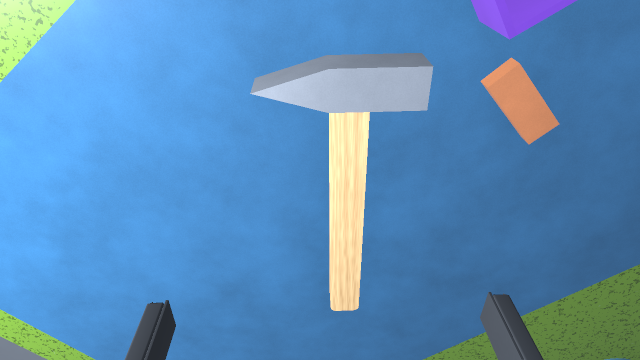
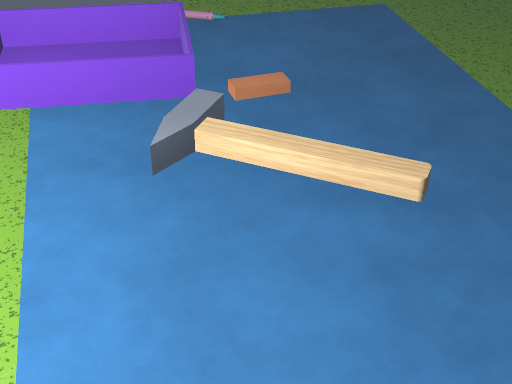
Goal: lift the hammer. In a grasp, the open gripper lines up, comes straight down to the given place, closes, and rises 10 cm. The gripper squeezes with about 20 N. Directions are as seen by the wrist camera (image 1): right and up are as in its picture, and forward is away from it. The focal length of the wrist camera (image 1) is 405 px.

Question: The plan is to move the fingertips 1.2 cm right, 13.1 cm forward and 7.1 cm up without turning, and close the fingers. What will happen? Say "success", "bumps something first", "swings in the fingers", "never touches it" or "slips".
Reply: never touches it

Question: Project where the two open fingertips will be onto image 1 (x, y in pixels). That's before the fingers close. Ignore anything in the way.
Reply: (271, 124) and (417, 122)

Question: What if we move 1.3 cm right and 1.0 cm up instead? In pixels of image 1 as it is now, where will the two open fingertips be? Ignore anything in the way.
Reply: (220, 278) and (530, 271)

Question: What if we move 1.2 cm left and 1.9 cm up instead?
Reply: (129, 245) and (441, 238)

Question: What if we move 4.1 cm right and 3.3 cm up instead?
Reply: (317, 194) and (625, 189)

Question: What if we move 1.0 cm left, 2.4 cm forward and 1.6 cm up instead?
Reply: (167, 241) and (426, 236)

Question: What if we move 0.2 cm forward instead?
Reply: (174, 310) and (481, 303)

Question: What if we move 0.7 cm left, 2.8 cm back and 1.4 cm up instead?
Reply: (93, 291) and (503, 281)

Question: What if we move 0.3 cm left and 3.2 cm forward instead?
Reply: (196, 283) and (440, 278)
